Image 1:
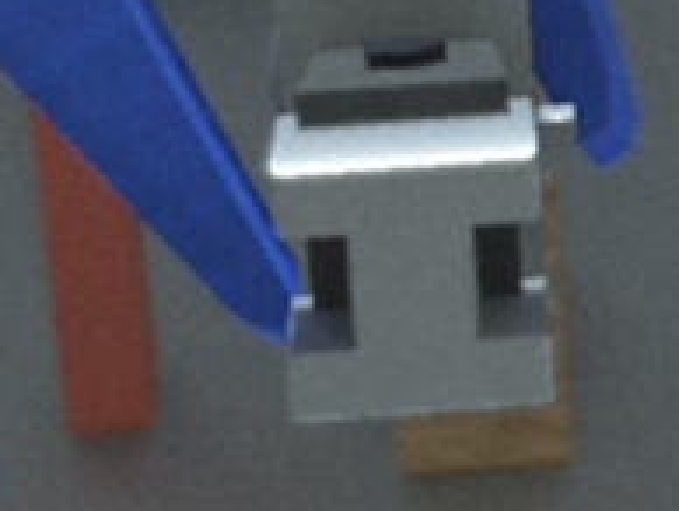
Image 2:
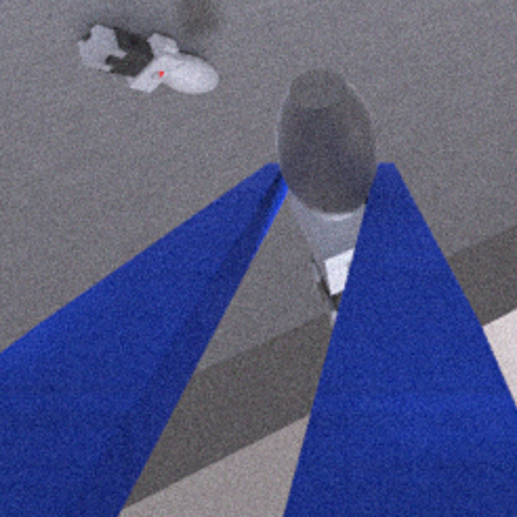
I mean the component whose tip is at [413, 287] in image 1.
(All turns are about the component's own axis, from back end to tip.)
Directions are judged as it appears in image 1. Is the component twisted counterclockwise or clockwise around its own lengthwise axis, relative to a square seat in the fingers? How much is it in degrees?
Clockwise, 28.1 deg

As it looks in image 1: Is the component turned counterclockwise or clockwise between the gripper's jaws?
Clockwise

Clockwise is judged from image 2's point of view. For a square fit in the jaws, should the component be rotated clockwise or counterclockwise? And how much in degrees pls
Clockwise, 28.1 deg

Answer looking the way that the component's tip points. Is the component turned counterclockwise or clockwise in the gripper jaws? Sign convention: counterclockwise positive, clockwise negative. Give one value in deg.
+28.1
